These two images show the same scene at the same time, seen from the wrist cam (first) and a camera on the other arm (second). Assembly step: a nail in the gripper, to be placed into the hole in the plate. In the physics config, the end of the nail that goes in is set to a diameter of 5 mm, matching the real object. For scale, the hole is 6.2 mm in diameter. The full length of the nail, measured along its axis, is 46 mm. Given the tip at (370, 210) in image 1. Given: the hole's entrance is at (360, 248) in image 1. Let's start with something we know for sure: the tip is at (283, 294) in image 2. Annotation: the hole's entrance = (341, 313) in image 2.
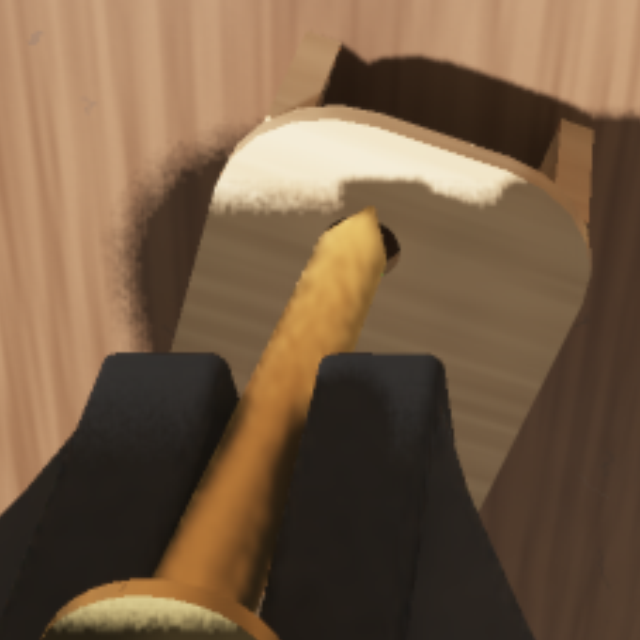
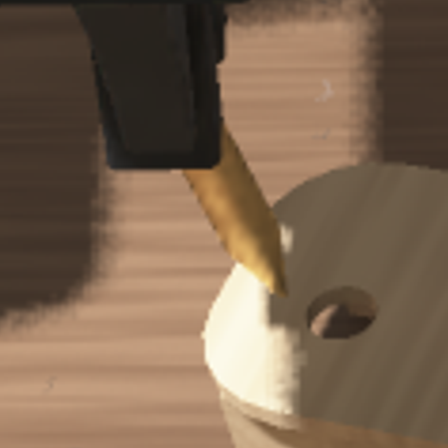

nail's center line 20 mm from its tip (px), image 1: (308, 354)
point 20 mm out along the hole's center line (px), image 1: (305, 433)
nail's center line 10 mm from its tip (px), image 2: (241, 216)
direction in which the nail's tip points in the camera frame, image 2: [0.24, 0.59, 0.77]
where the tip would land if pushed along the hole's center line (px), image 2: (286, 305)
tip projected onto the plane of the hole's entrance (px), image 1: (374, 199)

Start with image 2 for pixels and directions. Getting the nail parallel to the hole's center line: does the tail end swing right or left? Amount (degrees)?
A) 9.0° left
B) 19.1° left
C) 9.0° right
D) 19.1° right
C

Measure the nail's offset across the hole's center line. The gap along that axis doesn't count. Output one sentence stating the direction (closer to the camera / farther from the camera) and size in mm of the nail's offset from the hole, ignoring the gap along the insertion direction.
The nail is 2.5 mm farther from the camera.

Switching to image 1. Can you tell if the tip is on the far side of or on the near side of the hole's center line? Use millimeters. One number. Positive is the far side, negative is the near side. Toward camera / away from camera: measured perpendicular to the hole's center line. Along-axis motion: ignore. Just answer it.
-5.0

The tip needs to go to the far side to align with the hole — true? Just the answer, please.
yes
